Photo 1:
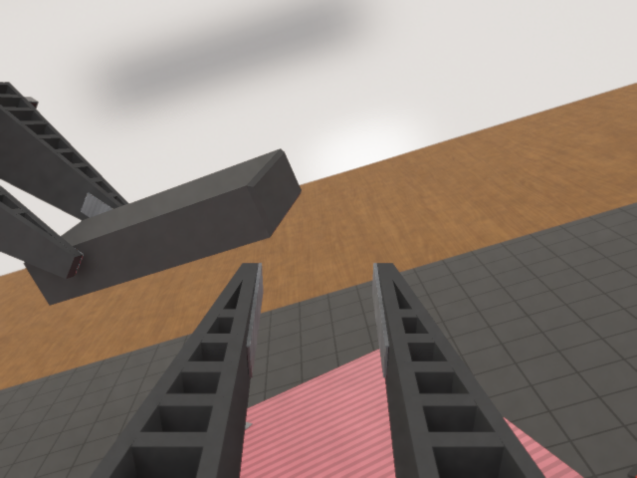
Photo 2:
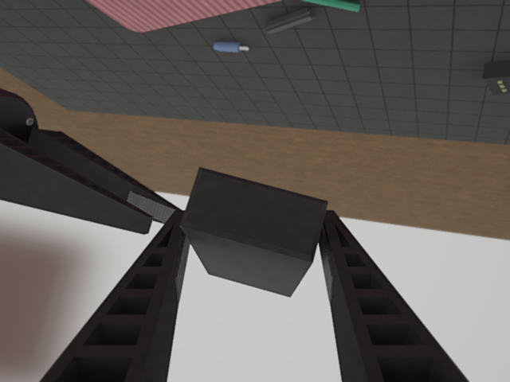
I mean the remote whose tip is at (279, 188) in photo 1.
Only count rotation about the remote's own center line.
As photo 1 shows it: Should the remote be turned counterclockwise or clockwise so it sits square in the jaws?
Clockwise

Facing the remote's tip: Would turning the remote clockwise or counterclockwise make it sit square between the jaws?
Clockwise

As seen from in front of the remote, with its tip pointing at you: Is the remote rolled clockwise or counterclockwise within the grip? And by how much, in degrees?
16 degrees counterclockwise

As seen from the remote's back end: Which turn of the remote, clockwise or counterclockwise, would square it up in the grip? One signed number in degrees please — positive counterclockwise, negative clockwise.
16
